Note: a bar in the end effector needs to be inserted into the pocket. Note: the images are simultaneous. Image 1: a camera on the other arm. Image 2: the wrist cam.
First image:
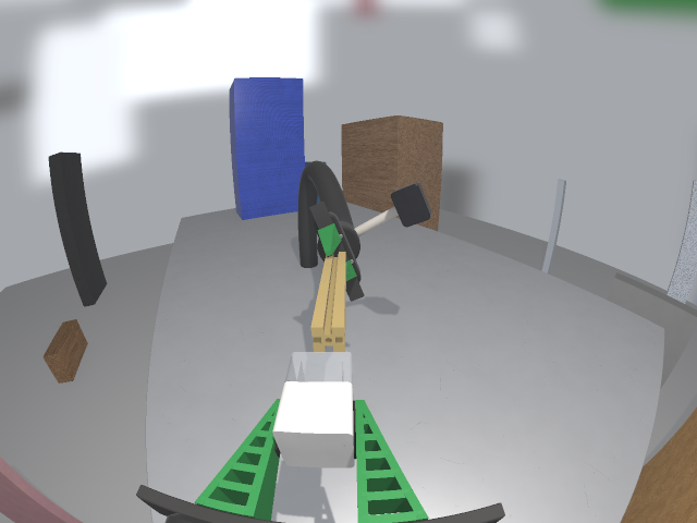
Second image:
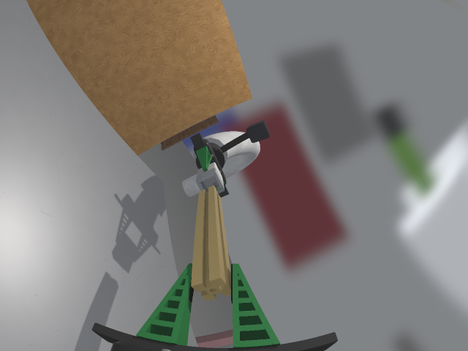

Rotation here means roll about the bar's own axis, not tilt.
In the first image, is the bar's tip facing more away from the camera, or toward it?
toward

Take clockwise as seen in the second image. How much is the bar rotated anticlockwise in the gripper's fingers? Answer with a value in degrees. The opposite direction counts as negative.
21
